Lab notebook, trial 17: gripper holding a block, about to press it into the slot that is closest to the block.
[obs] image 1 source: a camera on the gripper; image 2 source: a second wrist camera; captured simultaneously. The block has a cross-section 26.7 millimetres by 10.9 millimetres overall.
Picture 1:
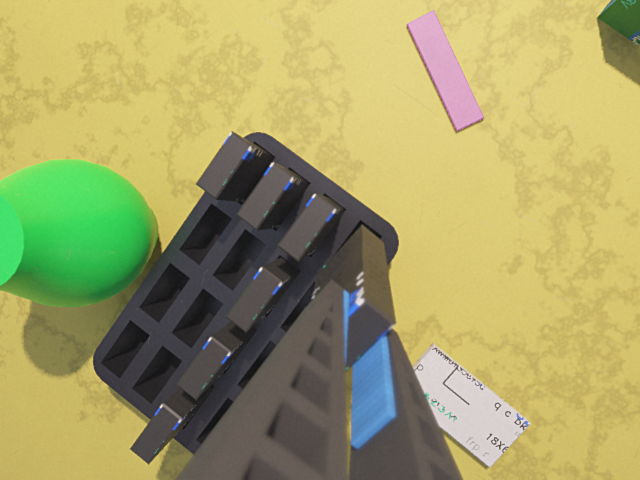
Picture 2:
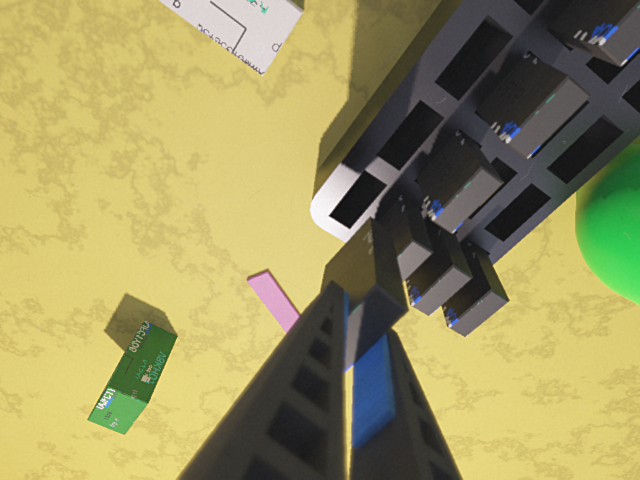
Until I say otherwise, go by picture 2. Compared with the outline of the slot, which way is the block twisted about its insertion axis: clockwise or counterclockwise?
It's twisted clockwise.
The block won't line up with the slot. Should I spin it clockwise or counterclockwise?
Spin it 5° counterclockwise.
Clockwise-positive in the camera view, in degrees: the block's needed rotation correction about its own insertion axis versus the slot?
-5°
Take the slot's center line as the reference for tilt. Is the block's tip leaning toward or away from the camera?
It's leaning away from the camera.
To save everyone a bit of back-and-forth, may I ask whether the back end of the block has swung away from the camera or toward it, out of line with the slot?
Toward
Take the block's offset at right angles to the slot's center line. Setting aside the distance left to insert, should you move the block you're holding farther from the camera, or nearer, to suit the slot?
Nearer
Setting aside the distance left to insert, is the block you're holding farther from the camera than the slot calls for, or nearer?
Farther
